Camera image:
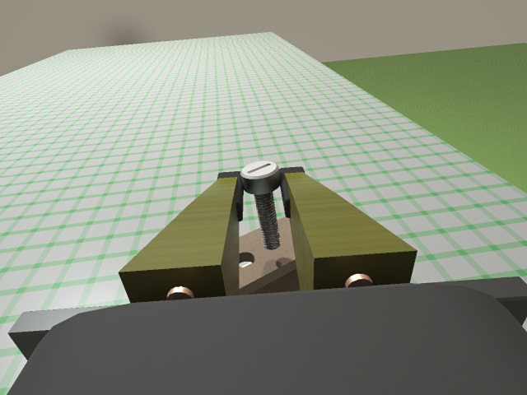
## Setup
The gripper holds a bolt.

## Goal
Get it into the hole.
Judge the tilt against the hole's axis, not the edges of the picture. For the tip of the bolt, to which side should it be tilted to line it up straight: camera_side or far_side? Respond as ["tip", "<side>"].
["tip", "far_side"]

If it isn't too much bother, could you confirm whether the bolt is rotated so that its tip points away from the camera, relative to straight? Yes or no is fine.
No

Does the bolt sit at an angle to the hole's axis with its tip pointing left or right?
Right

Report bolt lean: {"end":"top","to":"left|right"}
{"end":"top","to":"left"}

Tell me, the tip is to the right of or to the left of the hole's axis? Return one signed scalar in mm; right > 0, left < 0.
13

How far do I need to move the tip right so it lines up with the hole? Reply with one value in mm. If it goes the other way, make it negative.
-13

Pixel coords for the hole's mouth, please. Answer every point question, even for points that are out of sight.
(244, 259)

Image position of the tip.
(272, 244)

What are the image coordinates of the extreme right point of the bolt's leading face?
(280, 243)

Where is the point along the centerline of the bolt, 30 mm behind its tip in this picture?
(262, 186)

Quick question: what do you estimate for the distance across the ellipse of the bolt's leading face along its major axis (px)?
17 px

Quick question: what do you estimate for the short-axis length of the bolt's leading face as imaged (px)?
11 px

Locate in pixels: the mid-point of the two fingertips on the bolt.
(261, 177)

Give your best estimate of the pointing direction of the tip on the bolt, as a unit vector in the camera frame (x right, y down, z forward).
[0.15, 0.87, 0.47]

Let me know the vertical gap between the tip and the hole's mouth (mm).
8 mm

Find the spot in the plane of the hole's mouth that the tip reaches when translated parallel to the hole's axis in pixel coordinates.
(273, 257)
